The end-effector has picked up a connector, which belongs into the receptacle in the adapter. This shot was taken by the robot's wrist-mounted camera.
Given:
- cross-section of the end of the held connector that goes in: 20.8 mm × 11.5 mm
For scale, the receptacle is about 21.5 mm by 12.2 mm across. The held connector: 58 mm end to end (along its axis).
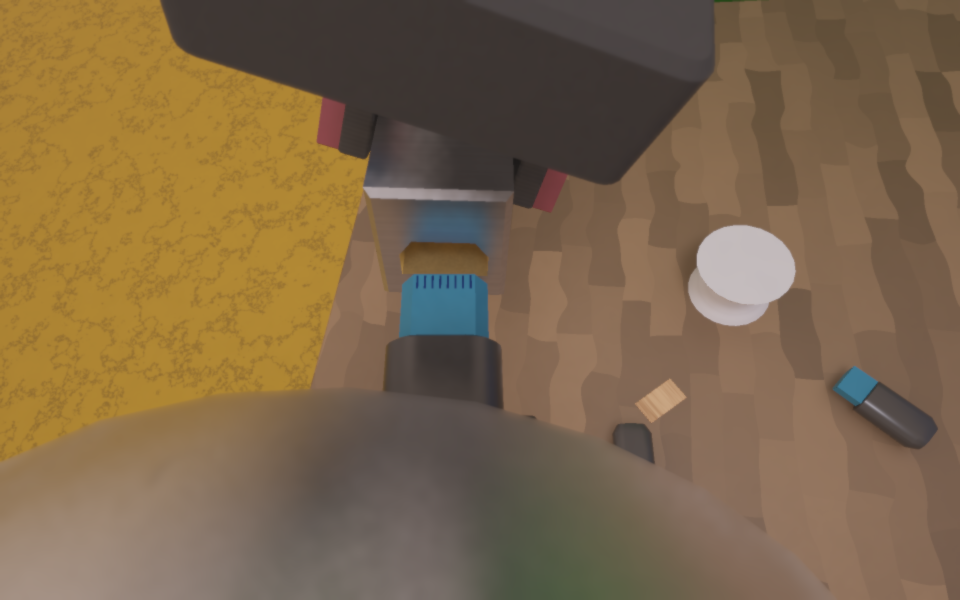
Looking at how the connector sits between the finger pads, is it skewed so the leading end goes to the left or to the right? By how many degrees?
Left, 2°
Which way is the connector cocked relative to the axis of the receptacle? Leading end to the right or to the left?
Left
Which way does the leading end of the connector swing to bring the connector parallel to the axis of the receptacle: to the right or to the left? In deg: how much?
Right, 3°
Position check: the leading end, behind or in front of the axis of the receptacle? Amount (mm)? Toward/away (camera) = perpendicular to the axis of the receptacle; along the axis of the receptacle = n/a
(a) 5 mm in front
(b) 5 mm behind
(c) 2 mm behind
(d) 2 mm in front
b
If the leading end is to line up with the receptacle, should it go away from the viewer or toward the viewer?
Toward
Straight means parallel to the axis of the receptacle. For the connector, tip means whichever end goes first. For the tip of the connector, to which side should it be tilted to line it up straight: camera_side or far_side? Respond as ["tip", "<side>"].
["tip", "far_side"]
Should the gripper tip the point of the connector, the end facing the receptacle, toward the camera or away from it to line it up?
Away from it
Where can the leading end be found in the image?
(445, 285)
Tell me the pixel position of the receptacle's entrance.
(444, 259)
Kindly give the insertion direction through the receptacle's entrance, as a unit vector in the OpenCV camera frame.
[0.02, -0.81, 0.58]
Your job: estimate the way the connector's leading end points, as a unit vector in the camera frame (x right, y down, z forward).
[-0.01, -0.88, 0.47]
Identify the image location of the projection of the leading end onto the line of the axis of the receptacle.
(443, 272)
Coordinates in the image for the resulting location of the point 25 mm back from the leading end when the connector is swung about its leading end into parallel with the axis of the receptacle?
(438, 376)
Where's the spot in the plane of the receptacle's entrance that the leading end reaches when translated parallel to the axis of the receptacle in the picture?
(446, 272)
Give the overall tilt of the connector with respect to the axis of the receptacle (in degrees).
8°
